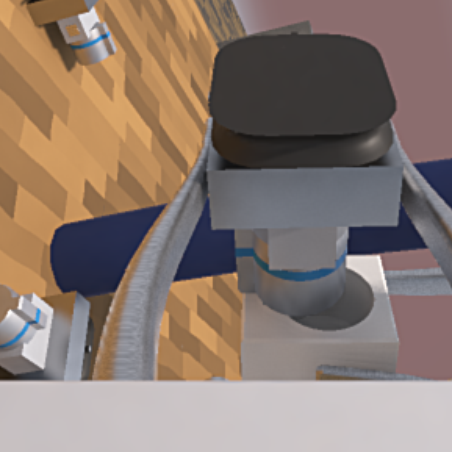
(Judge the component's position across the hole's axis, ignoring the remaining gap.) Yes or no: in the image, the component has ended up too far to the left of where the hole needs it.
Yes
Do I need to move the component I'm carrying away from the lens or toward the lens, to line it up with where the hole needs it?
I need to move it toward the lens.
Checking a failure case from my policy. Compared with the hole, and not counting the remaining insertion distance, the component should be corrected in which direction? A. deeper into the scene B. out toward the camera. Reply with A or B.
B
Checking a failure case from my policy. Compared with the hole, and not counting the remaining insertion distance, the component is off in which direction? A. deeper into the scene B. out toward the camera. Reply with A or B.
A
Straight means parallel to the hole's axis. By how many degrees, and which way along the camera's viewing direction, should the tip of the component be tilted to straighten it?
3° toward the camera
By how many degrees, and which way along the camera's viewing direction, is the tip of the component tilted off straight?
3° away from the camera
